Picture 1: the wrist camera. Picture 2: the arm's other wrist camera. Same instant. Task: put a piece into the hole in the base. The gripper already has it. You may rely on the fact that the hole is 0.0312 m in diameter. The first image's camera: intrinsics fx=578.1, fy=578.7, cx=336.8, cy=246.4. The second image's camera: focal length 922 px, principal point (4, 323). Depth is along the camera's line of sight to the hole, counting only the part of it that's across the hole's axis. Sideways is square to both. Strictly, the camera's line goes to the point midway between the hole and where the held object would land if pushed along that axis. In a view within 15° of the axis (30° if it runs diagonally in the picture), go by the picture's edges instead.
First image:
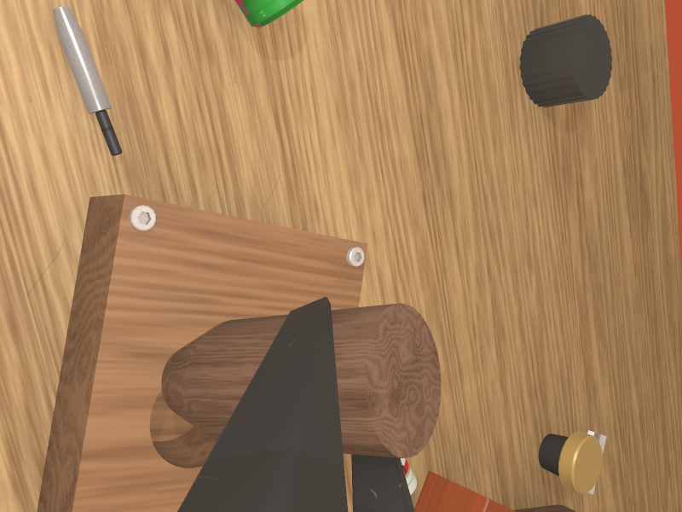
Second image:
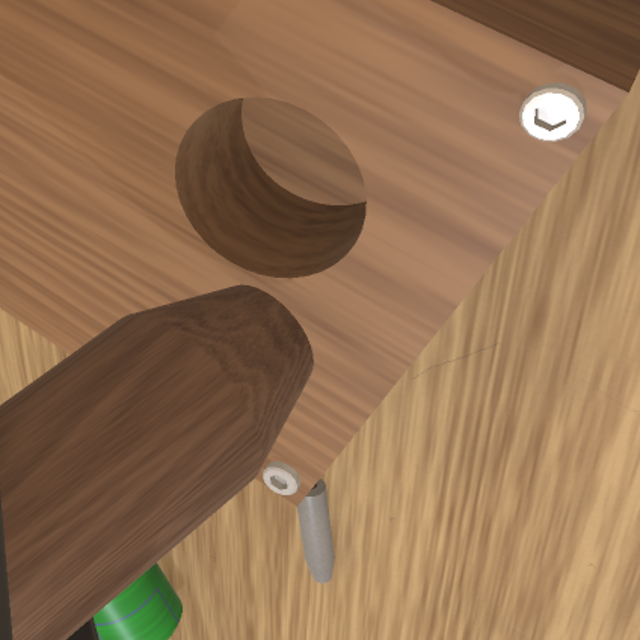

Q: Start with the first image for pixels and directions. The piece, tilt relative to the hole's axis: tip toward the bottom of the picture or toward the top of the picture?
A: Down

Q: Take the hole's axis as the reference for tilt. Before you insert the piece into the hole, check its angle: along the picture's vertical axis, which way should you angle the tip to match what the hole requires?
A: Up

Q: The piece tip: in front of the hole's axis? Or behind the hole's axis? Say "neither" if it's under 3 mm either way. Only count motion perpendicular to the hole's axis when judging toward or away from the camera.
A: In front

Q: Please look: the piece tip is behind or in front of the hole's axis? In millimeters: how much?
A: In front, 16.6 mm

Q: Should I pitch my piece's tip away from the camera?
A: Yes.
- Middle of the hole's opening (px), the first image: (201, 414)
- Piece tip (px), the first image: (189, 381)
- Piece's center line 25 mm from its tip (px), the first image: (257, 380)
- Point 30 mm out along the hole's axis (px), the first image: (252, 446)
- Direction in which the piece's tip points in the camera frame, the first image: [-0.80, 0.14, 0.58]
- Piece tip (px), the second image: (265, 334)
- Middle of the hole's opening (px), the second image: (264, 192)
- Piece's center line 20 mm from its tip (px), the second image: (172, 408)
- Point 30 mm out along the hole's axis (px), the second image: (172, 293)
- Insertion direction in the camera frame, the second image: [0.59, -0.55, 0.60]
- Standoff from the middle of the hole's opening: 13.5 mm
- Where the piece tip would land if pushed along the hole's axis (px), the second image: (300, 289)
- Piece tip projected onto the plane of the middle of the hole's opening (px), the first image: (169, 370)

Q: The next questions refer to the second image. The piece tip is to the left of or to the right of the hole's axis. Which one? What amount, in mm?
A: Right, 13.9 mm

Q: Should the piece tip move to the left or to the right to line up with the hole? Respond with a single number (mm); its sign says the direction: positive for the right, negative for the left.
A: -13.9
